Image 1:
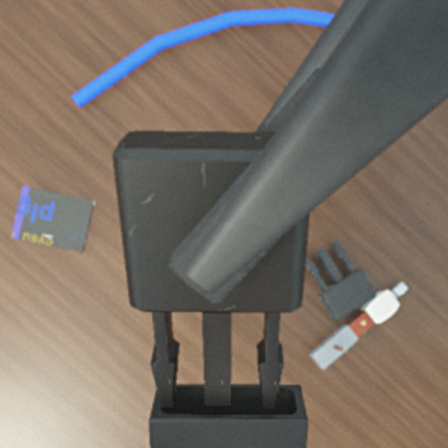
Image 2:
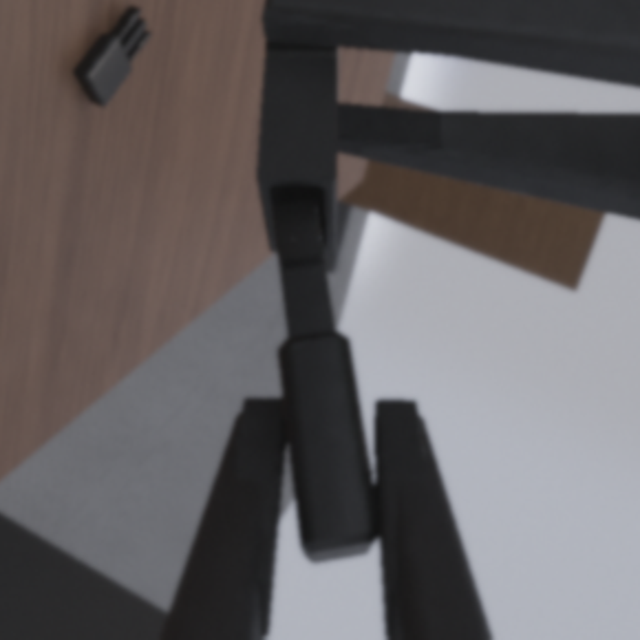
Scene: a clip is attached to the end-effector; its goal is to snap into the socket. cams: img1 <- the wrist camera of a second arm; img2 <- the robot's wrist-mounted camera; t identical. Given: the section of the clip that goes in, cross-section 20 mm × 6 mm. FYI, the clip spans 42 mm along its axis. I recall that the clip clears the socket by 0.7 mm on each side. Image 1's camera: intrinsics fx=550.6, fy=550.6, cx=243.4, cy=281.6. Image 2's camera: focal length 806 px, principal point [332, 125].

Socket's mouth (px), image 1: [229, 400]
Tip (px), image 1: [218, 394]
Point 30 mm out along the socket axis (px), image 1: [231, 219]
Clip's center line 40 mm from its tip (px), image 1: [214, 152]
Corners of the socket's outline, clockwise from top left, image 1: [164, 386], [293, 388], [298, 415], [159, 414]
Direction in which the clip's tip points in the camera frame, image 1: [-0.01, 0.85, 0.53]
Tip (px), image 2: [295, 229]
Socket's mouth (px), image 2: [299, 219]
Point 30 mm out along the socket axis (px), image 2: [291, 444]
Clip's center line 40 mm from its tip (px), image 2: [339, 540]
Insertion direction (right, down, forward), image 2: [0.01, -0.85, 0.53]
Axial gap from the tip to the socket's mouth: 0.7 mm
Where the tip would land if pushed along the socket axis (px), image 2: [295, 225]
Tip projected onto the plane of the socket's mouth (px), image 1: [218, 398]

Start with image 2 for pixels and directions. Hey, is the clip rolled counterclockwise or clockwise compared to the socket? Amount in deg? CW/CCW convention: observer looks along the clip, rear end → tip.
Clockwise, 0.7°

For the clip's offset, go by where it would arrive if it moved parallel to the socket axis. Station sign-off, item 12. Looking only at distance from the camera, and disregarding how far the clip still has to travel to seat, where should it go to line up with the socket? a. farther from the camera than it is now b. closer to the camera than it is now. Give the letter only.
b

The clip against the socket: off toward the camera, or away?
away

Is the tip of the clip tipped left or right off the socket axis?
Left

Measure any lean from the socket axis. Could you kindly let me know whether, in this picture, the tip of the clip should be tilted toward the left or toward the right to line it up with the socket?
The tip should be tilted toward the right.

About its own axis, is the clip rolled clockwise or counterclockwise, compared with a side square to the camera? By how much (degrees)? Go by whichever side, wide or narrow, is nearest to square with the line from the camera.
Clockwise, 1.4°
